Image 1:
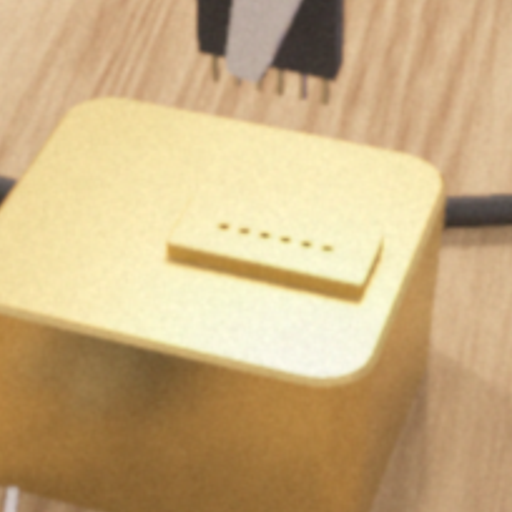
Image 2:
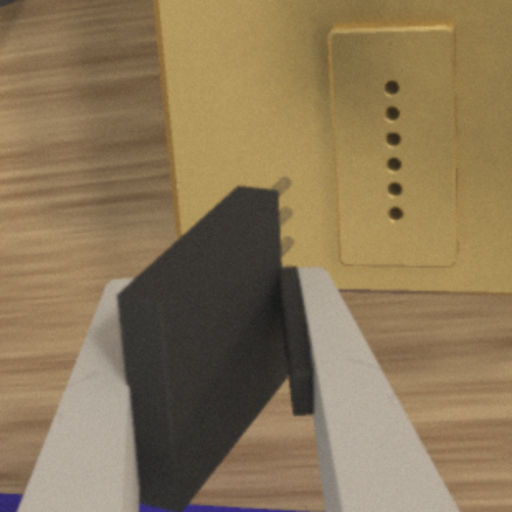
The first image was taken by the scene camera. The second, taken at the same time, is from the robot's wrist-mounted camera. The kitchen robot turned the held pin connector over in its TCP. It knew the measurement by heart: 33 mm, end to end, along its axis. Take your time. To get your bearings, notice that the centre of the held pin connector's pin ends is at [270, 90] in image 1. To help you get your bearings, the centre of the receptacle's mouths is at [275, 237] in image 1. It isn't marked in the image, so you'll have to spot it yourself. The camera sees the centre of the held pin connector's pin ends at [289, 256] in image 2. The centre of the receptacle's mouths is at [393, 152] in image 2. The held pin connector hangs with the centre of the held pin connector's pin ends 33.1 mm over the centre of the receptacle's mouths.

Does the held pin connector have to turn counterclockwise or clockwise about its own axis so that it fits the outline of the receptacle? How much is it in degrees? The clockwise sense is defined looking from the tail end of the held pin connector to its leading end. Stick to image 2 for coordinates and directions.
1° counterclockwise
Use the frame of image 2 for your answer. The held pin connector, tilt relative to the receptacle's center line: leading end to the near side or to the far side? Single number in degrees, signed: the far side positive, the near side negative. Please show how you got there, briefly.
Leading end at [289, 256]
30 mm back along its center line: [164, 391]
If it were straight, that would be at [237, 397]
The difference has a component of 22.1 px to the far side
At about 9.32 px/mm, that's 22.1 / 9.32 = 2.4 mm
Its tail end leans asin(2.4 / 30) = 5° that way, so its leading end points to the near side
=> -5
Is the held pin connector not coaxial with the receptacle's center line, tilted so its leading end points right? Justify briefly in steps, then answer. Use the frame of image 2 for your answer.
Leading end at [289, 256]
30 mm back along its center line: [164, 391]
If it were straight, that would be at [237, 397]
The difference has a component of 73.5 px left
At about 11.08 px/mm, that's 73.5 / 11.08 = 6.6 mm
Its tail end leans asin(6.6 / 30) = 13° that way, so its leading end points right
=> yes
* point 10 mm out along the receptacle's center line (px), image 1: [278, 186]
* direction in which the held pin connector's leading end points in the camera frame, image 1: [0.11, 0.73, 0.67]
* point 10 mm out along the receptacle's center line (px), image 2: [386, 181]
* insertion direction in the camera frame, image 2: [0.25, -0.39, 0.89]
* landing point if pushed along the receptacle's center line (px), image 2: [327, 150]
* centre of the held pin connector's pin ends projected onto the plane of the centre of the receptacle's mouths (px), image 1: [258, 265]
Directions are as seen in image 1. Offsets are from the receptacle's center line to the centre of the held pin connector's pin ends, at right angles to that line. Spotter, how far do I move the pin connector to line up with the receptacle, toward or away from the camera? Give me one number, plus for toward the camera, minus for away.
-8.3 mm
